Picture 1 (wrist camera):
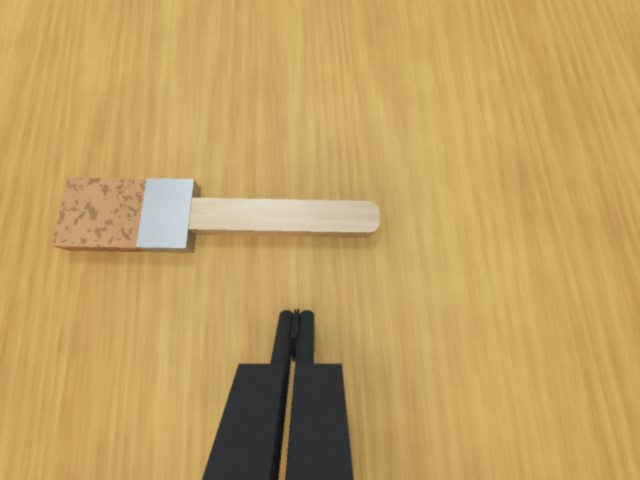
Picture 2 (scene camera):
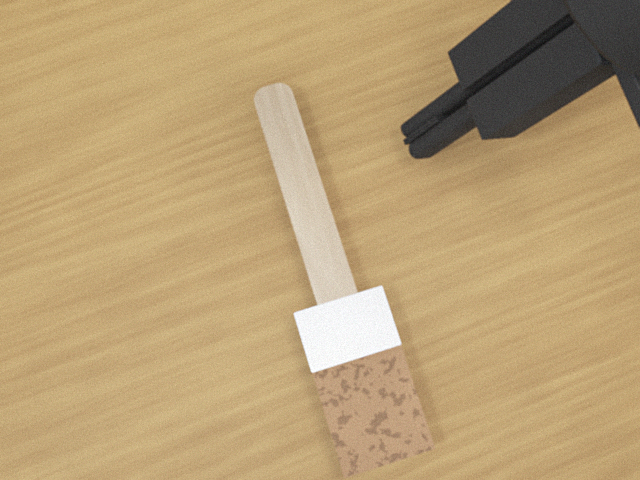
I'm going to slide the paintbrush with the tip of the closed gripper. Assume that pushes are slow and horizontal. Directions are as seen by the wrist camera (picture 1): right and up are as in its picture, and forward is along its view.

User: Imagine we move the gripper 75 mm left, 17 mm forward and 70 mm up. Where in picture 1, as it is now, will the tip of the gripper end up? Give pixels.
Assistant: [169, 191]

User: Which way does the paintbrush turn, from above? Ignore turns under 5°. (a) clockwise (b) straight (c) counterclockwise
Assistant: b
